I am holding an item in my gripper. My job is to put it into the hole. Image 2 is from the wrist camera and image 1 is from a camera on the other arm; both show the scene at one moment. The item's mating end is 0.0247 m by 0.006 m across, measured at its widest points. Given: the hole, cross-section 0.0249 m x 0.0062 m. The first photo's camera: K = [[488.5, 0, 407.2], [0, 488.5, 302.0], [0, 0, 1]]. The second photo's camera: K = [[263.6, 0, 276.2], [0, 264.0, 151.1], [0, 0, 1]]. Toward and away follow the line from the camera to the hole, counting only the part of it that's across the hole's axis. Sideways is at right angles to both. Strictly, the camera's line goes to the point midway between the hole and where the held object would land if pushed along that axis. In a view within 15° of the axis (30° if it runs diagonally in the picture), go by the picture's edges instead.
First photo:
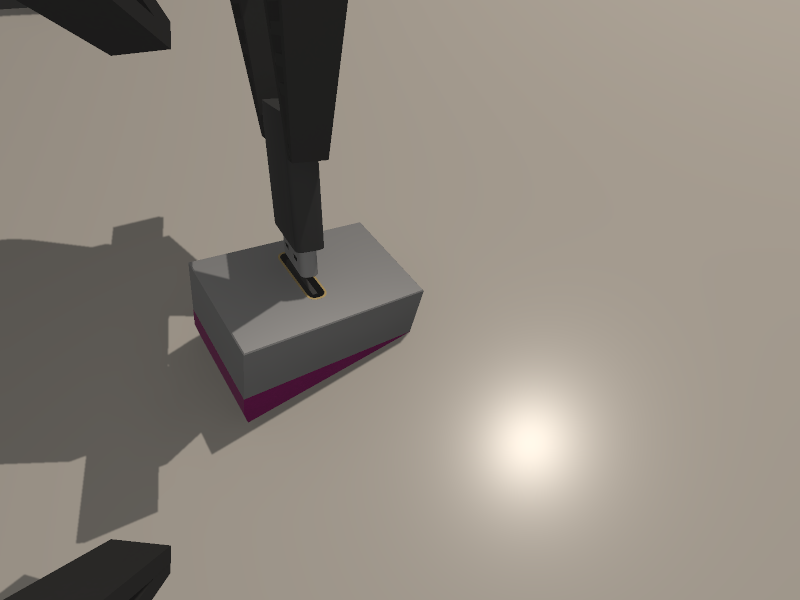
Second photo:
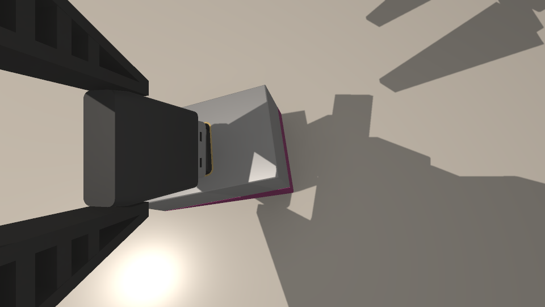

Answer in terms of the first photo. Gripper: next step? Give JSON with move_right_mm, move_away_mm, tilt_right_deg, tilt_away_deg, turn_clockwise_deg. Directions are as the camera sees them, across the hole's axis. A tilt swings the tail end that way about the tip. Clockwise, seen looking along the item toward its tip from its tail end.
{"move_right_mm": 0.7, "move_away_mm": -1.7, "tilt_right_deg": 10, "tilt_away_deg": -15, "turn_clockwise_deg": -12}
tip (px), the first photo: (300, 262)
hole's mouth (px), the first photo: (301, 274)
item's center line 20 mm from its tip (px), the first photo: (295, 208)
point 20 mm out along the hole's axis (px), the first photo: (306, 229)
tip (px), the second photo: (199, 149)
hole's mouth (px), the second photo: (204, 148)
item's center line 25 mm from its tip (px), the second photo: (165, 149)
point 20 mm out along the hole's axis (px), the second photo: (178, 132)
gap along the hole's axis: 4 mm
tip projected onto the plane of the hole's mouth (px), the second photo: (204, 152)
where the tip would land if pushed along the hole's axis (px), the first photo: (300, 270)
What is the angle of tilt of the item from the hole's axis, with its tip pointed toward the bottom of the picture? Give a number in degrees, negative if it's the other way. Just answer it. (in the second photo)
-13
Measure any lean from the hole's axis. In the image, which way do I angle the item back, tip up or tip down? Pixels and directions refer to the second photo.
Tip down
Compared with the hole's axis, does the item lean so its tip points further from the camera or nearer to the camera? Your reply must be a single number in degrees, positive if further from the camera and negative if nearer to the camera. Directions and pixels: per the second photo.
12
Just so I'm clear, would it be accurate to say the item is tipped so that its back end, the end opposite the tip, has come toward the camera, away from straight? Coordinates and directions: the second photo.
Yes
